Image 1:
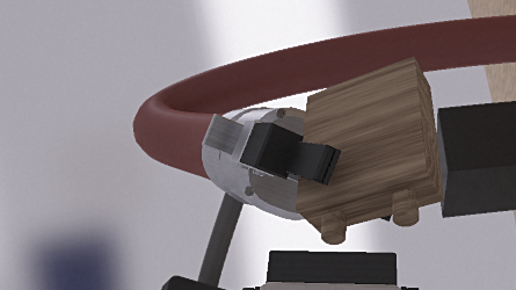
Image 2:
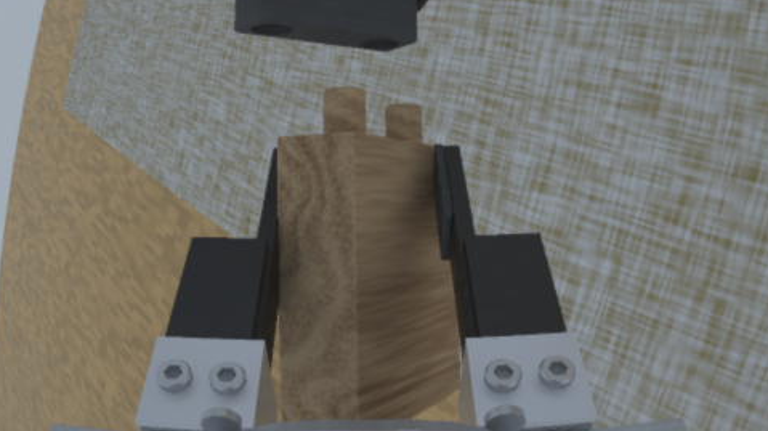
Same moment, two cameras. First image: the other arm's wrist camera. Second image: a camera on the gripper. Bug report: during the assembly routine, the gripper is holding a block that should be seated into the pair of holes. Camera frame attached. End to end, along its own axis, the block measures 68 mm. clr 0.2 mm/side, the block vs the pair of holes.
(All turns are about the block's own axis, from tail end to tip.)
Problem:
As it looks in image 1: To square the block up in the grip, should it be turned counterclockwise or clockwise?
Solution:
counterclockwise
